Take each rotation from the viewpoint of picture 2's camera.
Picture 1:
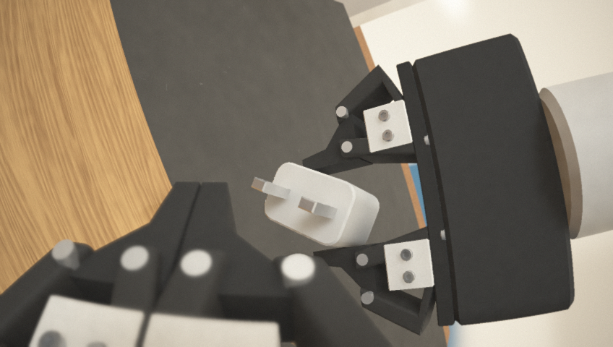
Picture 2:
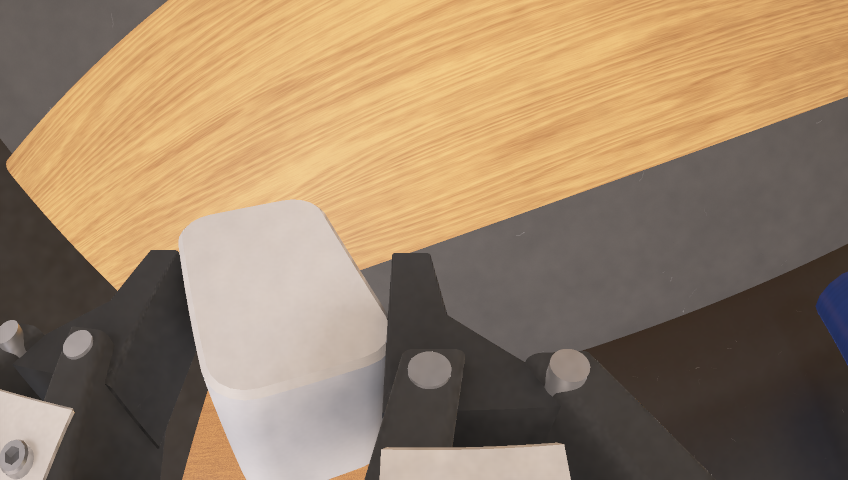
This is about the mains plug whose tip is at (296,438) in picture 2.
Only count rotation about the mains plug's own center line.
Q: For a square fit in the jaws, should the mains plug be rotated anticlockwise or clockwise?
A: clockwise

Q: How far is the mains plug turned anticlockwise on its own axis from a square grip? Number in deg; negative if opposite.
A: 28
